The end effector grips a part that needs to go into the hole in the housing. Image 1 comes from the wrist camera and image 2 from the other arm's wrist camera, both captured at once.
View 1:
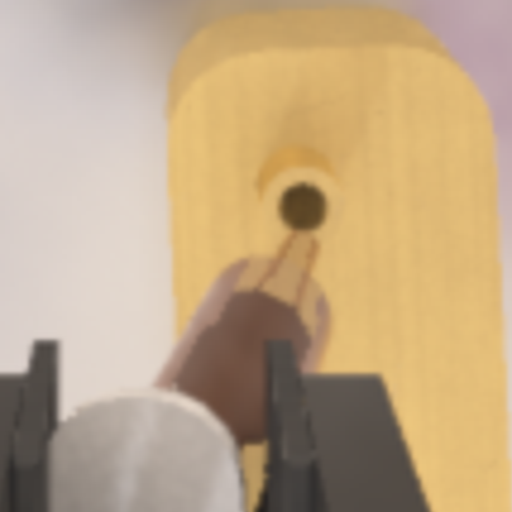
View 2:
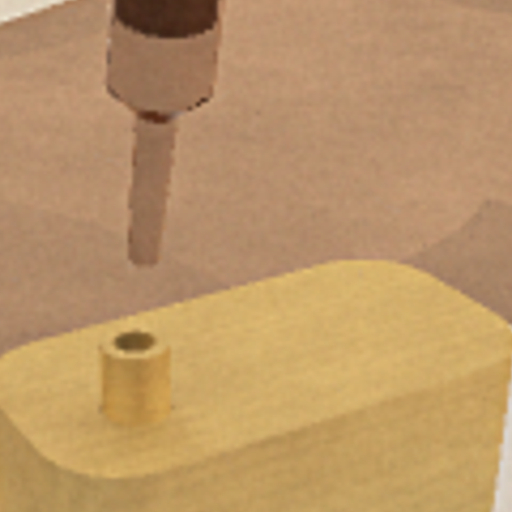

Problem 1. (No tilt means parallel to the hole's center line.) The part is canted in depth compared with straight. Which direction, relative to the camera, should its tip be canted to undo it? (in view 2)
Toward the camera

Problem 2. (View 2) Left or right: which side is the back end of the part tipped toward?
Right

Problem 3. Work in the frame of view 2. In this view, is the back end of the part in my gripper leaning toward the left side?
No

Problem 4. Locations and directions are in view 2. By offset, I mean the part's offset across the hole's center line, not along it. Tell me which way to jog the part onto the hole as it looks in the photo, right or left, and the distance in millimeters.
Left, 1.1 millimeters
